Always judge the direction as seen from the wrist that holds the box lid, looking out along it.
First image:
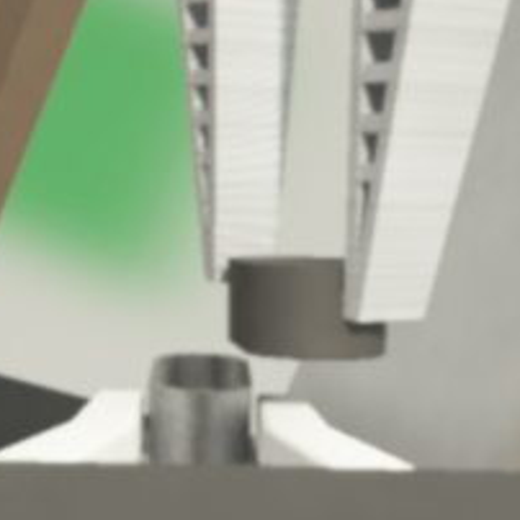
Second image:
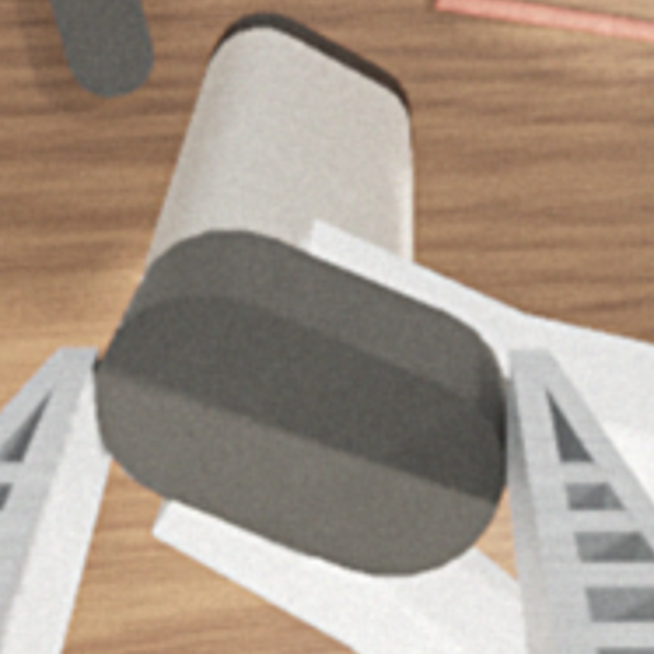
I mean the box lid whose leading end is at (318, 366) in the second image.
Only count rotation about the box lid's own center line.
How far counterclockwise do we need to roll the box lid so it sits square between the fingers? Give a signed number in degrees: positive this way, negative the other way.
+23

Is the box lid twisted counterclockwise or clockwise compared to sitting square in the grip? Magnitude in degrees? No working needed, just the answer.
23 degrees clockwise
